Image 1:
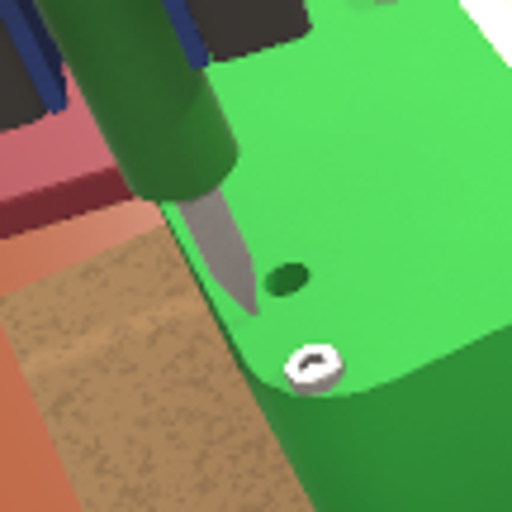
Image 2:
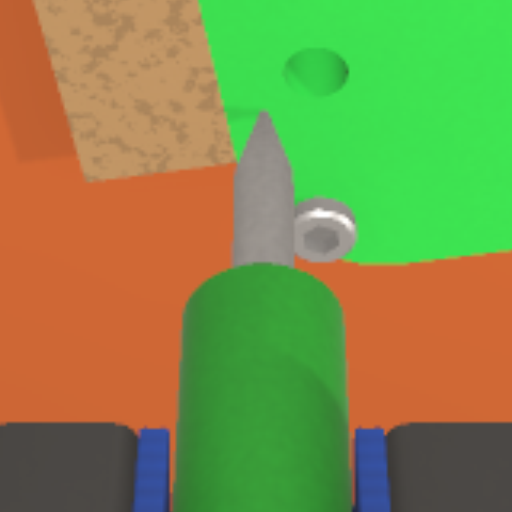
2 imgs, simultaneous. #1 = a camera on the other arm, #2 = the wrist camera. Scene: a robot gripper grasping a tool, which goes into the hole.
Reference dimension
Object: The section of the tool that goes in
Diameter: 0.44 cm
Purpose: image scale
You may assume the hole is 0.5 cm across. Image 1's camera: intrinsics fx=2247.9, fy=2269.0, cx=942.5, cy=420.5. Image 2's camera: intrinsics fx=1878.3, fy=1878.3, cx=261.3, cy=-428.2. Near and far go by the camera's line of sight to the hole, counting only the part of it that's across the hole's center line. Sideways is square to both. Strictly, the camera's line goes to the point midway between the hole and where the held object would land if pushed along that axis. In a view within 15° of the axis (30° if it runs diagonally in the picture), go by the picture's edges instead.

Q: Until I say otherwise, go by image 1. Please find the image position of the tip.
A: (254, 314)
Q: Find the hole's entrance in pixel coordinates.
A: (286, 279)
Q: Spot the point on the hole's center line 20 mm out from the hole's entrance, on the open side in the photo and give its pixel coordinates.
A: (219, 132)
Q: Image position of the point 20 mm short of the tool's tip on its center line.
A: (184, 167)
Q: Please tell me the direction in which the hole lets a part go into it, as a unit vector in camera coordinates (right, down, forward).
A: [0.12, 0.67, 0.73]
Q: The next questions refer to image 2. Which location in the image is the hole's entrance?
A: (315, 72)
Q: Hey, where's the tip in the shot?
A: (264, 112)
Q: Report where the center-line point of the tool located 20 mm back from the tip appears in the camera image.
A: (263, 317)
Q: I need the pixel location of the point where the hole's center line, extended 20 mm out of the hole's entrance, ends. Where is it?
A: (322, 274)
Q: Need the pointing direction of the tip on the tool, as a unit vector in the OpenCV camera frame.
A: [0.00, -0.44, 0.90]
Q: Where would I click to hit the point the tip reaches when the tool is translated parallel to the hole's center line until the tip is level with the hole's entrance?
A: (264, 111)
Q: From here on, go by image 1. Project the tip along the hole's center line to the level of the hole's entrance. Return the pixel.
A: (255, 315)
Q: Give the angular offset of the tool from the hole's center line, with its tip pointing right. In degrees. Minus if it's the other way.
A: 0
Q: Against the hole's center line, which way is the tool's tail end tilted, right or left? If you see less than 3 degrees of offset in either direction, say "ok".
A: ok
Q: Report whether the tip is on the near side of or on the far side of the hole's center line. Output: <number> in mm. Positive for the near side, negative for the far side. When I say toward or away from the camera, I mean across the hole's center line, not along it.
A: 3.4
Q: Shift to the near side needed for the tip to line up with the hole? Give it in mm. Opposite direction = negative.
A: -3.4
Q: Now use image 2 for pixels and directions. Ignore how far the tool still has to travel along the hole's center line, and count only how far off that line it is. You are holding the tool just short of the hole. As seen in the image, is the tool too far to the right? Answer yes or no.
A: No
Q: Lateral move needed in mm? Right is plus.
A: 4.1 mm
